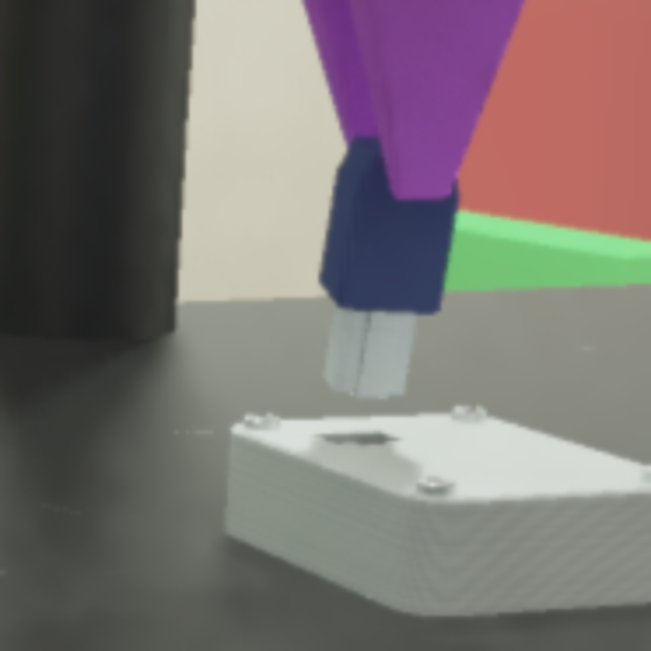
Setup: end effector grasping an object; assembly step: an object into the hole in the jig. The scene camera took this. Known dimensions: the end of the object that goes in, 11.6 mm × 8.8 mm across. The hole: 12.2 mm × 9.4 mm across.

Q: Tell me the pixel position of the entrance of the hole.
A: x=358, y=437
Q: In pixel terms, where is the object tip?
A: x=362, y=387
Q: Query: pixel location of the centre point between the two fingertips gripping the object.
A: x=401, y=192
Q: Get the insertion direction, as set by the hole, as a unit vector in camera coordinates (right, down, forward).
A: [-0.04, 0.98, 0.18]
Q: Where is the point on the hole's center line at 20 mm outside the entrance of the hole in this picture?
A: x=366, y=315
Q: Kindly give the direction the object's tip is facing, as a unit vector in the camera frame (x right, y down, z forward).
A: [-0.11, 0.93, 0.36]
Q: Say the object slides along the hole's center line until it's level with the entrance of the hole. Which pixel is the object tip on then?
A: x=359, y=437
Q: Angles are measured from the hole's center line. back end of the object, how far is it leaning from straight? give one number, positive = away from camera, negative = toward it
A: -10°
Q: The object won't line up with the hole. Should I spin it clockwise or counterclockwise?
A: Spin it 14° counterclockwise.
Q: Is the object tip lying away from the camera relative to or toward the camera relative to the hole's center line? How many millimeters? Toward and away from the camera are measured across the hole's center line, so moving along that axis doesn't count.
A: Hard to tell from this view: probably between 12.0 mm toward and 2.0 mm away. A closer look or another angle would help.
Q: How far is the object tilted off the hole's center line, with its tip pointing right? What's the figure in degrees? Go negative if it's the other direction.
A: -6
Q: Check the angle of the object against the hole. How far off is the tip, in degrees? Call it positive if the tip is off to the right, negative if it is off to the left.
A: -6°
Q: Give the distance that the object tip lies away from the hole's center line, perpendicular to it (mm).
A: 0.3
